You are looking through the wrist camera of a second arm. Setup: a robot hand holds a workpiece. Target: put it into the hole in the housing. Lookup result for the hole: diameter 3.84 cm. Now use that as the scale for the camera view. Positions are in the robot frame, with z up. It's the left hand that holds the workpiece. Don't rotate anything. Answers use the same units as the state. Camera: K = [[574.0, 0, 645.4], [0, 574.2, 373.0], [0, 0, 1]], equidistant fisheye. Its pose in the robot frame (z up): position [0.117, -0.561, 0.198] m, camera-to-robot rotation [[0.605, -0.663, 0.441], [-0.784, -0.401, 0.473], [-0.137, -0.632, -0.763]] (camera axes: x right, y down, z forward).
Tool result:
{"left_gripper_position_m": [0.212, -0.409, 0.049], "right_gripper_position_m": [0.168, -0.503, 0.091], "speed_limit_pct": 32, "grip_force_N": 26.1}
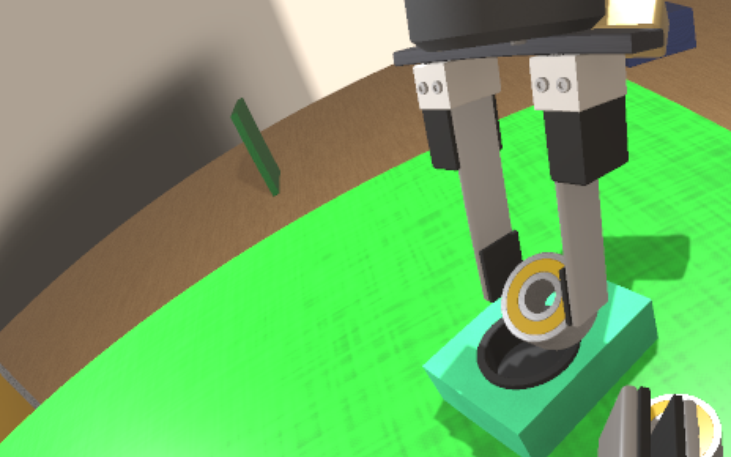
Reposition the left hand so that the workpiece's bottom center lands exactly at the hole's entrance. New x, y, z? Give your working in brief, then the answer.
Now at [0.212, -0.409, 0.049]
Move by [-0.017, 0.008, -0.011]
x: 0.212 - 0.017 = 0.195
y: -0.409 + 0.008 = -0.401
z: 0.049 - 0.011 = 0.038
Final answer: [0.195, -0.401, 0.038]
